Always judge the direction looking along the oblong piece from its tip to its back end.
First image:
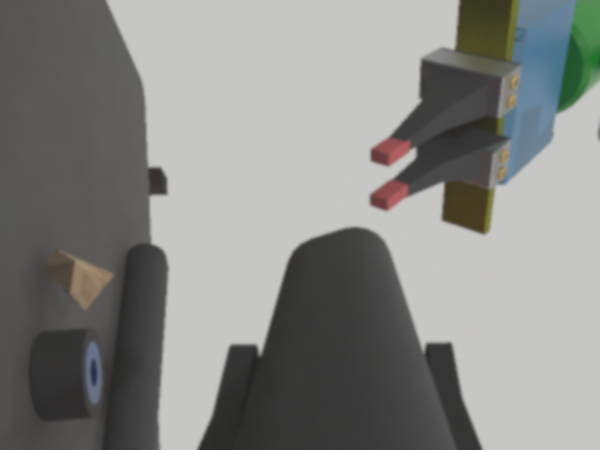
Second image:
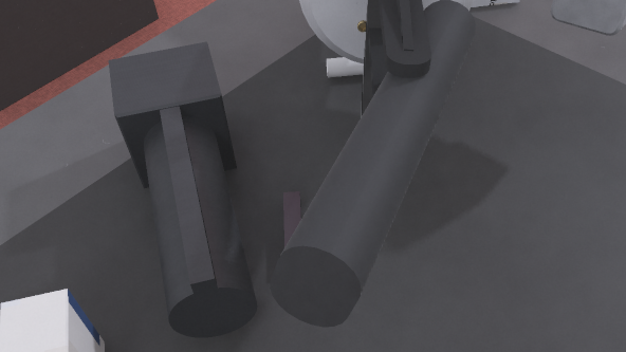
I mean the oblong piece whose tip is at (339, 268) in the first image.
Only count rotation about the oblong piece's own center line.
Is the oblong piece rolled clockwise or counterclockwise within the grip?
Clockwise

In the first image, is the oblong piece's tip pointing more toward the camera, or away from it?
Away

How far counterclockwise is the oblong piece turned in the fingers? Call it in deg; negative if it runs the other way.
-17
